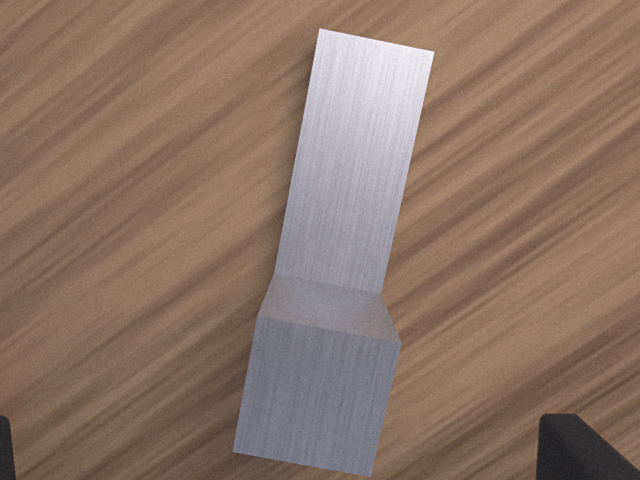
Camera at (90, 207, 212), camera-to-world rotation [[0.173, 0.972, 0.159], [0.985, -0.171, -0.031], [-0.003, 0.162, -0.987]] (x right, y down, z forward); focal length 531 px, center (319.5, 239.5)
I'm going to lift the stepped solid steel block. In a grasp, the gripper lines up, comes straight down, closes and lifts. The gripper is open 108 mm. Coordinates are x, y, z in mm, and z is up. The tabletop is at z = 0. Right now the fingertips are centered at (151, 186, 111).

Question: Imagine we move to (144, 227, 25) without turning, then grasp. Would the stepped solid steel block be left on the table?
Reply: No

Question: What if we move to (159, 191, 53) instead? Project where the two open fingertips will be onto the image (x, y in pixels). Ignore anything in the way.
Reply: (139, 380) and (481, 379)
